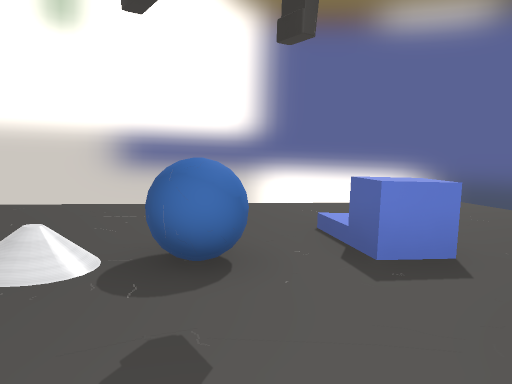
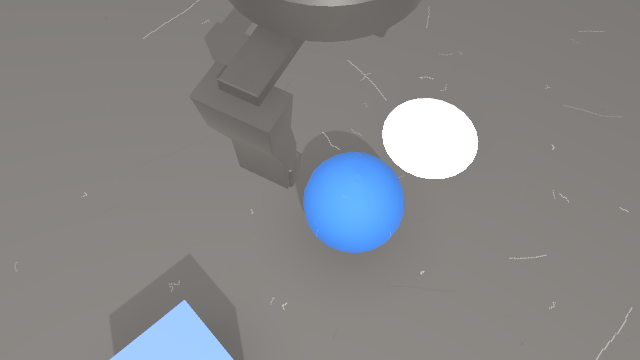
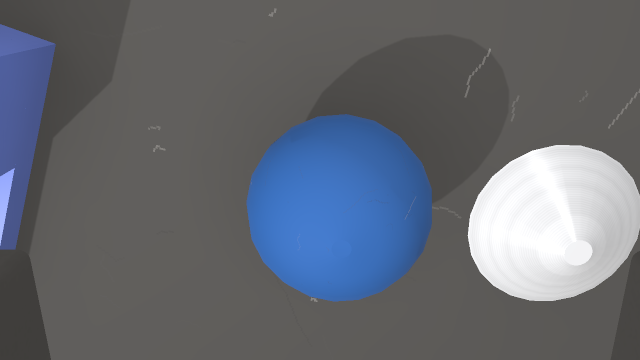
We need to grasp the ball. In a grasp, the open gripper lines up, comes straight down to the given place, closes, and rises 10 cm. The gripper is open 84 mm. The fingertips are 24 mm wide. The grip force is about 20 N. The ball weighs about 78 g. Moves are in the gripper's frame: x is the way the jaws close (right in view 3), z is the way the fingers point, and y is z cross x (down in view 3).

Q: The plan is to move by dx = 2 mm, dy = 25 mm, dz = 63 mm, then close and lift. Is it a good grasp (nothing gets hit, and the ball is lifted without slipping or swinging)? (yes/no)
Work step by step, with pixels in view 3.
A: Open fingertips: [182, 269] and [491, 269]
Their height above the table: 73 mm
Way in: clear.
Between the pads: nothing. They close 10 mm short of it.
Answer: no

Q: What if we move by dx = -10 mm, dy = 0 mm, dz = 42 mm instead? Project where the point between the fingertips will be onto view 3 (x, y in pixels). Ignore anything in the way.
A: [281, 216]

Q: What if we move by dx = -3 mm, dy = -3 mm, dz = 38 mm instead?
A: [313, 211]

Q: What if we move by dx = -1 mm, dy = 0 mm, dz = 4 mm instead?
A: [323, 313]
